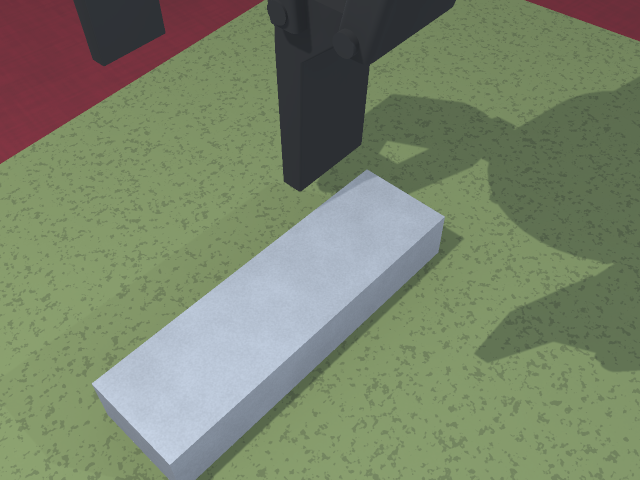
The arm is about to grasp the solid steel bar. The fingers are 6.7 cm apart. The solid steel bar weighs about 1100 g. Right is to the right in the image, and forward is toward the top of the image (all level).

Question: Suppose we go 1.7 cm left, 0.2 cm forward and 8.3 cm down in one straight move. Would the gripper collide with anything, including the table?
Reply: No.
